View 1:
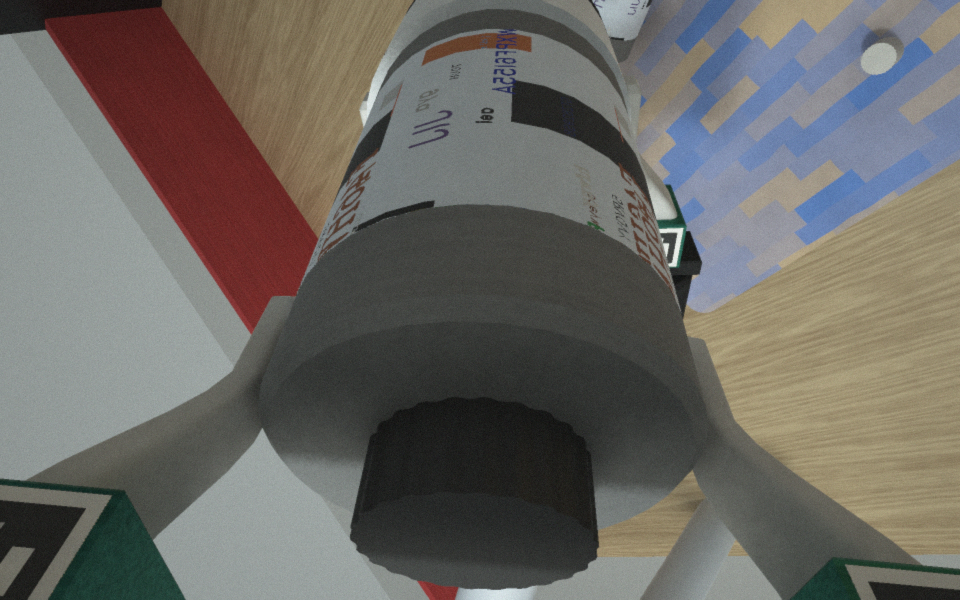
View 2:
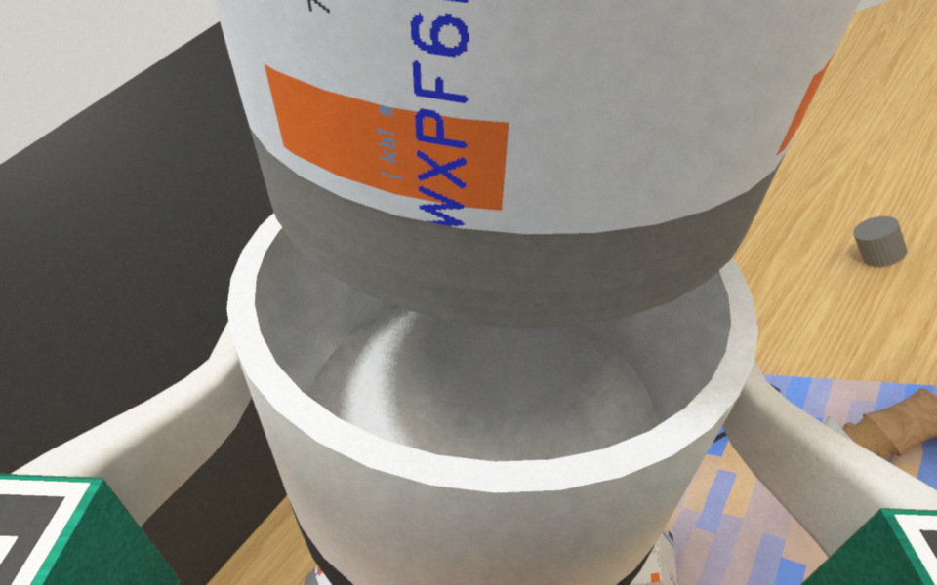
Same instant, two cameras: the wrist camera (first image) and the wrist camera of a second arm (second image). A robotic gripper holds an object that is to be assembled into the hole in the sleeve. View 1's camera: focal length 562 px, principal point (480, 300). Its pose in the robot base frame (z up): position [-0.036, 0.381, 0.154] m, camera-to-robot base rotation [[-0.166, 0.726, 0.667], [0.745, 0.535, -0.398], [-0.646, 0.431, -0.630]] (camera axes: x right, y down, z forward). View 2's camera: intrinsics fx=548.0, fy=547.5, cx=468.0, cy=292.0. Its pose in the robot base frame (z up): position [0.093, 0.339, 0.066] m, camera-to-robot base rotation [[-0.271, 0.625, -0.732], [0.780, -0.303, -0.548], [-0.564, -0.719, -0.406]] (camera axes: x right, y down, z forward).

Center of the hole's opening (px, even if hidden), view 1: (496, 138)
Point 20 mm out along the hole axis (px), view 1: (494, 175)
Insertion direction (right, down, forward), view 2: [-0.03, 0.76, 0.65]
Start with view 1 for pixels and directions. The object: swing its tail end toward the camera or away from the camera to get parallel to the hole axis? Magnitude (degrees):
Toward, 4°
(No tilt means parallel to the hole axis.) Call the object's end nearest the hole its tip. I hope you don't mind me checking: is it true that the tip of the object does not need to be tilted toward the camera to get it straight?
Yes
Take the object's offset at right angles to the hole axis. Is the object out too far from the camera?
No
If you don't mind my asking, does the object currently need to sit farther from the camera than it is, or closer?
farther
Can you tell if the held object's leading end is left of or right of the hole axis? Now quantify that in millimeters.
Right, 0.6 mm
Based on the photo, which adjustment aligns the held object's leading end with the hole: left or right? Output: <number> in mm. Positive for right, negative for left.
-0.6
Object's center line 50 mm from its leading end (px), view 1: (490, 275)
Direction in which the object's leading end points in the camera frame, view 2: [-0.02, 0.71, 0.70]
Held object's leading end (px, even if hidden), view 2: (506, 168)
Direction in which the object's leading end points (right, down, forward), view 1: [0.06, -0.71, 0.70]
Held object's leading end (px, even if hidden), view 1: (499, 138)
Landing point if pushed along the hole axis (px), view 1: (500, 118)
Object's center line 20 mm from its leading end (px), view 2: (519, 11)
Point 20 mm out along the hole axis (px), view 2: (502, 126)
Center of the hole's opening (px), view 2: (492, 260)
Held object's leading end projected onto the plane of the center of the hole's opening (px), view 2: (500, 238)
